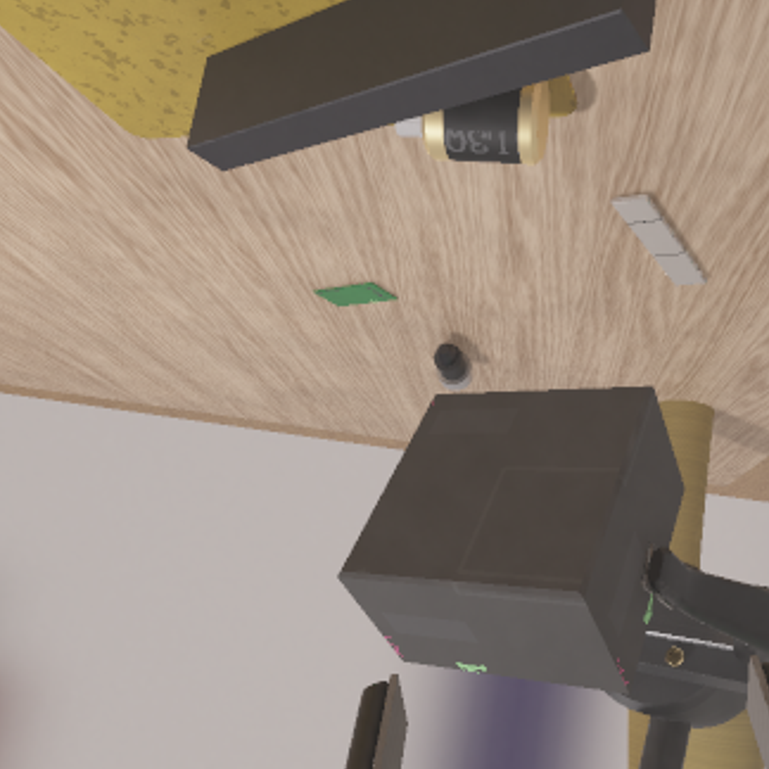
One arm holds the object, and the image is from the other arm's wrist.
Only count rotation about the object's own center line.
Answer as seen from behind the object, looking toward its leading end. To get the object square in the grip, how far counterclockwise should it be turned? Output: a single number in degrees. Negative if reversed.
2
